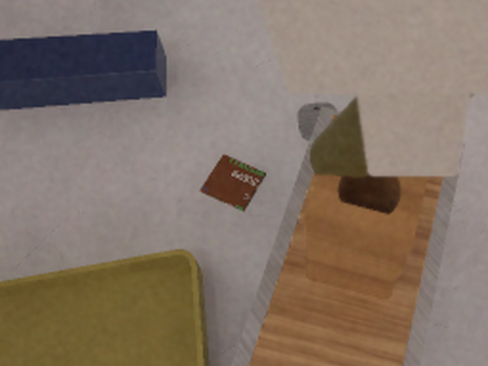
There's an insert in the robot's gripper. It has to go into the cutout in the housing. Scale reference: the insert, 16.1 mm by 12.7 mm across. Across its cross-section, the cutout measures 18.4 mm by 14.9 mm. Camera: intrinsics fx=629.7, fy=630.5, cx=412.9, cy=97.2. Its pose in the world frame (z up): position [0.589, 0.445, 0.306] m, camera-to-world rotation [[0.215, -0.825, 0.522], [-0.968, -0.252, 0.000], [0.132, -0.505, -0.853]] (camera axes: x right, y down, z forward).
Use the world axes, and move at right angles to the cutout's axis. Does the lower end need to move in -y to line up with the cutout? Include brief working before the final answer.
Move right ≈ 9.2 mm, along [0.14, -0.99, 0.00]
Move away from the camera ≈ 2.3 mm, along [0.99, 0.14, 0.00]
y: 9.2 × -0.99 + 2.3 × 0.14 = -8.8 mm
=> yes
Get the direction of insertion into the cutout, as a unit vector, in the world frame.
[0.00, 0.00, -1.00]
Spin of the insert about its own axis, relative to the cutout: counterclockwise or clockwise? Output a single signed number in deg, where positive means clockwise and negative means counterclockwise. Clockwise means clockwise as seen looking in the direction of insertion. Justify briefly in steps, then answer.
Across its lower end, its midline runs from (338, 135) to (341, 182)
Matched to the cutout, that would run from (346, 137) to (333, 180)
So it's rolled about 20° counterclockwise
=> -20
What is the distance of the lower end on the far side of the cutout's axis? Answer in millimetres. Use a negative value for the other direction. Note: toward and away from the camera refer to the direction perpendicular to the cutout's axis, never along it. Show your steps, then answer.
Lower end at (339, 158), cutout at (369, 190)
Gap along the axis ≈ 23.6 mm
Pushed straight in, it lands at (337, 193)
Its miss has a component of 7.4 px towards the camera
Scale that way ≈ 3.25 px/mm
Offset = 7.4 / 3.25 = 2.3 mm
=> -2.3
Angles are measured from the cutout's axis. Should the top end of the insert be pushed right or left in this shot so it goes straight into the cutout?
Left.
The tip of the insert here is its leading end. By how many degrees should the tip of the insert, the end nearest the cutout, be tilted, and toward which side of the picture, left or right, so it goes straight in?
20° to the right
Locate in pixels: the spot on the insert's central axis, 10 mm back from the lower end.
(354, 145)
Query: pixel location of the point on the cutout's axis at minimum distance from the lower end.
(376, 155)
